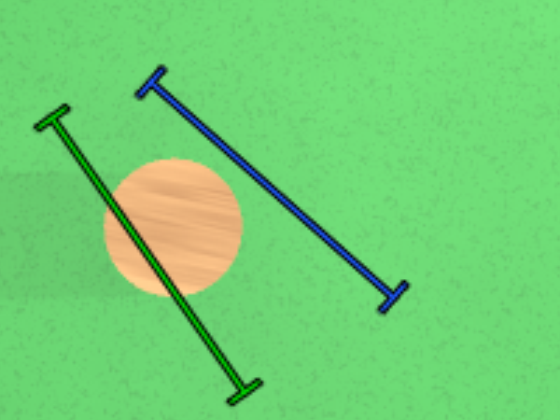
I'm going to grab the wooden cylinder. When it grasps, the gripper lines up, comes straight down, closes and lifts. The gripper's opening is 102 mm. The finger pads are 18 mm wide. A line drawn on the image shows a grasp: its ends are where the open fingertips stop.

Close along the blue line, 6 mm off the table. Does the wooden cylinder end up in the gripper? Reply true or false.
false
